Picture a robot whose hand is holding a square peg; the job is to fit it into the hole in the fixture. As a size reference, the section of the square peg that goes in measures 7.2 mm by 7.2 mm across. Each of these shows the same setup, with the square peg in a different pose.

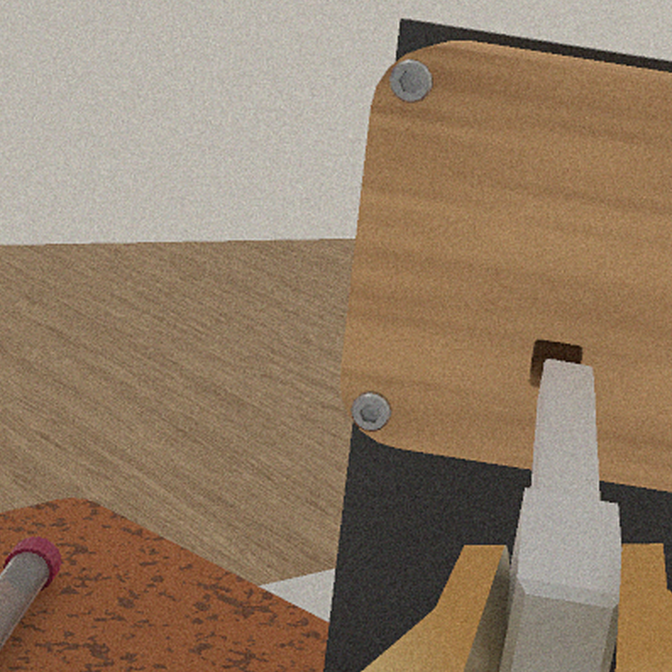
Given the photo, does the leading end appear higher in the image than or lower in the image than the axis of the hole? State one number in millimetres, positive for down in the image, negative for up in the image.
0.9
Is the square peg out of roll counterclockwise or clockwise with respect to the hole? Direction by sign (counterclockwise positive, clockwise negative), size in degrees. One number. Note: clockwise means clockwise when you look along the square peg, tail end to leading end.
-1.5
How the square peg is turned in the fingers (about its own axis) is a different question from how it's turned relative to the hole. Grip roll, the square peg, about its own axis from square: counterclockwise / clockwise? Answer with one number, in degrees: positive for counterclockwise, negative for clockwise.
-12.2
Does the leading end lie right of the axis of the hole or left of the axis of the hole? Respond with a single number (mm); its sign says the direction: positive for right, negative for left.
1.7
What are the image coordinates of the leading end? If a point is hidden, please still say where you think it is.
(565, 385)
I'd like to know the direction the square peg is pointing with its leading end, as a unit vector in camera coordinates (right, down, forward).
[0.02, -0.31, 0.95]

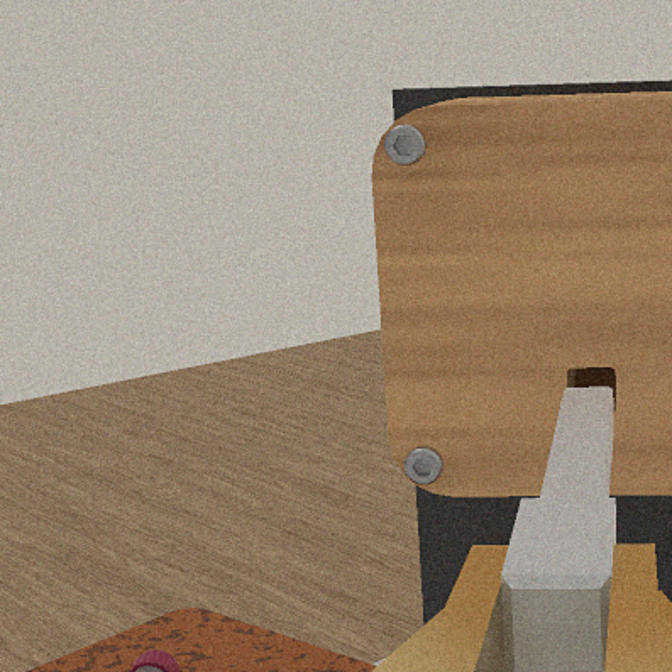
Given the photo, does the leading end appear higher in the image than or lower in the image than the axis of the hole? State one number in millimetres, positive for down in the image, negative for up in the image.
0.0
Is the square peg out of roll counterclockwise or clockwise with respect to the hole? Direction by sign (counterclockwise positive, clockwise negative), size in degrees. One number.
0.0
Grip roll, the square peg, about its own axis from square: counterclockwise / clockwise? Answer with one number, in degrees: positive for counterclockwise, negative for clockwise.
0.0
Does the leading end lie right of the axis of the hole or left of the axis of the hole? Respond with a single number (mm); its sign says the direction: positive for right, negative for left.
0.0
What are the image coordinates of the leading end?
(588, 411)
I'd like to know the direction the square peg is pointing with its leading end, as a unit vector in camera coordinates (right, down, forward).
[0.07, -0.25, 0.97]

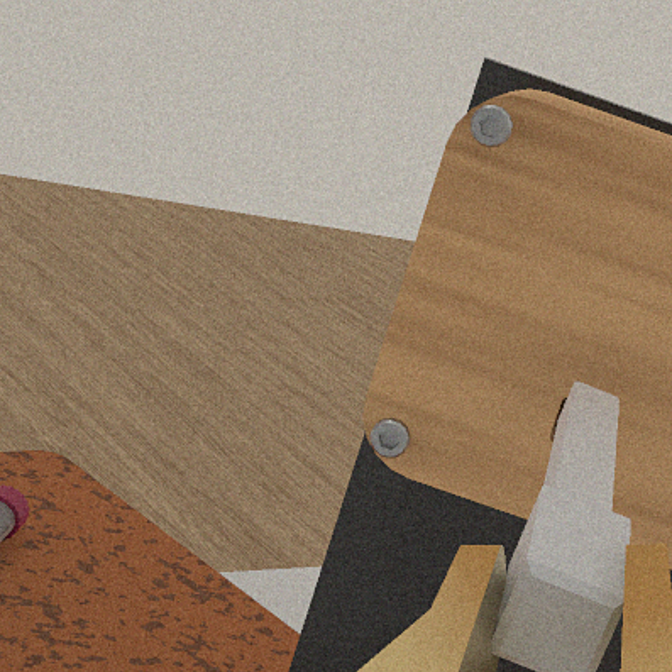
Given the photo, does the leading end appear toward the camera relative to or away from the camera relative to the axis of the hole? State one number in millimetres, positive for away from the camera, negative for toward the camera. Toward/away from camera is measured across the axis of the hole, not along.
-4.6
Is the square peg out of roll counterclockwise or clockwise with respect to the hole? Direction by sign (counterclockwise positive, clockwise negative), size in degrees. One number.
-3.0
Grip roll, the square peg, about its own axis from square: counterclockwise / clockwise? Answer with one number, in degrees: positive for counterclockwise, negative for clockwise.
-23.8
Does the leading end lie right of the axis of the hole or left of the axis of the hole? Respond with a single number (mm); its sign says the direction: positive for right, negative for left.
1.0
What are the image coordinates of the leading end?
(588, 411)
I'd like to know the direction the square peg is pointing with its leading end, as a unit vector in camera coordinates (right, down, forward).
[0.07, -0.25, 0.97]
